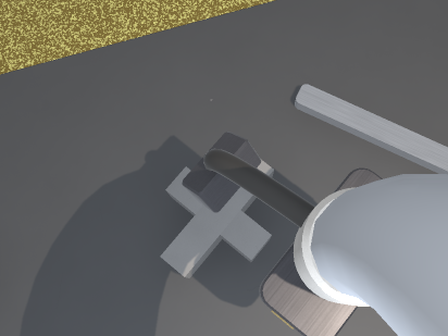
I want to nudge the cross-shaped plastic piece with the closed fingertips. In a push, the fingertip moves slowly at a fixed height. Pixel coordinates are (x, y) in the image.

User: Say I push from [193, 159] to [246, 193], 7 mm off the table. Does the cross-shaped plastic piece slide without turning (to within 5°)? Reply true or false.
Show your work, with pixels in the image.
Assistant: In the image, it goes mostly right.
The center of mass is at [219, 215].
The push's line passes above the center of mass.
Pushing right, above the center of mass, turns it clockwise.
Answer: false
